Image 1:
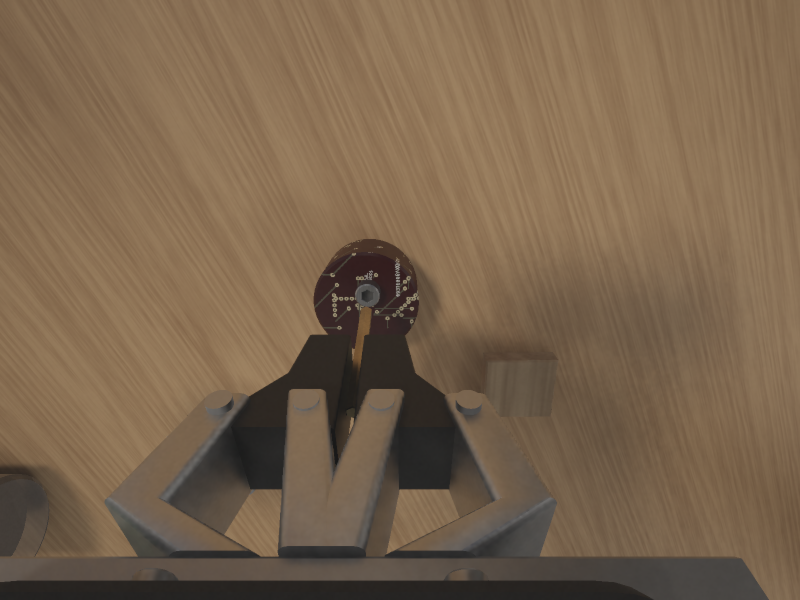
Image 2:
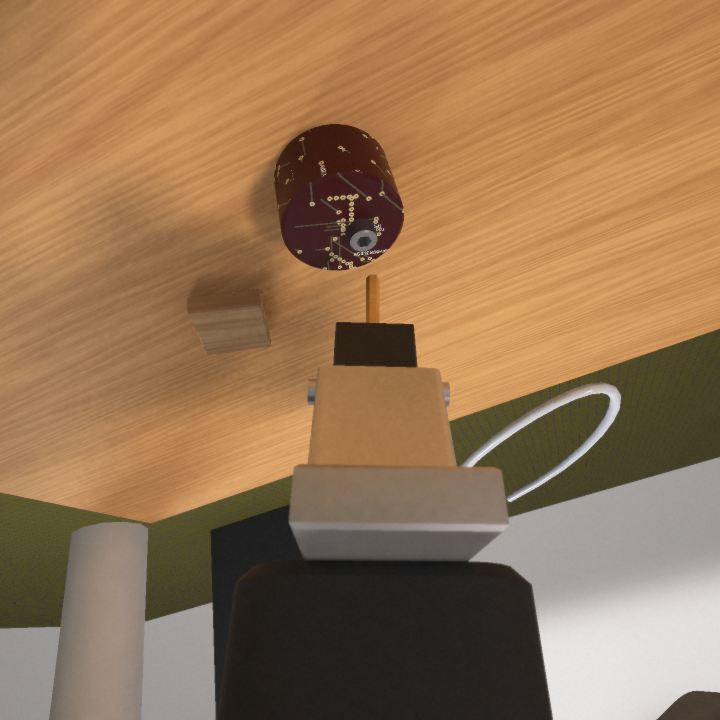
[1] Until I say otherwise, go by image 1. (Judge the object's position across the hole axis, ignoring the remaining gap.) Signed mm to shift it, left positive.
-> 0.8 mm

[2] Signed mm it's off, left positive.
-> -0.8 mm

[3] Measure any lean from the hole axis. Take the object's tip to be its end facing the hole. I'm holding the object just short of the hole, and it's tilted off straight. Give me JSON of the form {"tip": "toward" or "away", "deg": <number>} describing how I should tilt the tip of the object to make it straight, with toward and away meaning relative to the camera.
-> {"tip": "away", "deg": 11.0}

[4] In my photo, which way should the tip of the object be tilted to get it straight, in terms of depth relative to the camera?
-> Away from the camera

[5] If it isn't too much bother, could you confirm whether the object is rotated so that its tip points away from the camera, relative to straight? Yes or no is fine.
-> No

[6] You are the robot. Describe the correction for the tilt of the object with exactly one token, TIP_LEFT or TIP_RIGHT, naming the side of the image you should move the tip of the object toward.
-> TIP_RIGHT

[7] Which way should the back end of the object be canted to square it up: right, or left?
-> It should be canted left.

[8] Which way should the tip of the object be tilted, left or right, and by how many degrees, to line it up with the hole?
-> Right, 2.8 degrees
